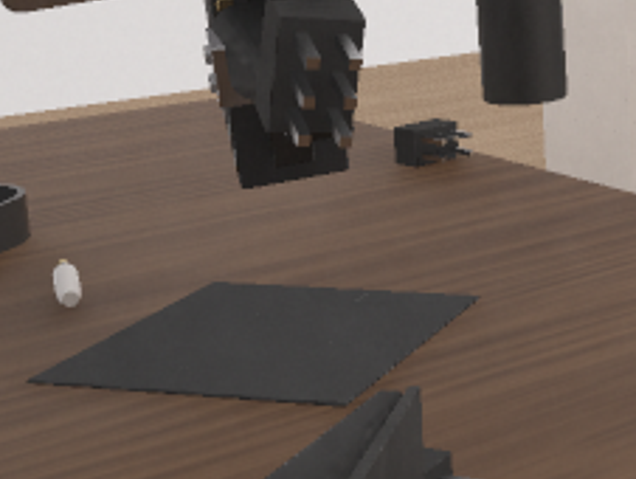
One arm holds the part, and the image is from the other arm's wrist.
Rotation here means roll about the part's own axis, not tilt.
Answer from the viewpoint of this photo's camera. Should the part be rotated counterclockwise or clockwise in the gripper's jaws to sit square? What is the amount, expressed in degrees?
Counterclockwise, 13 degrees

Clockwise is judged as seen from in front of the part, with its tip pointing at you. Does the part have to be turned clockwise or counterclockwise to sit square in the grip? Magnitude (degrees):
Counterclockwise, 13 degrees
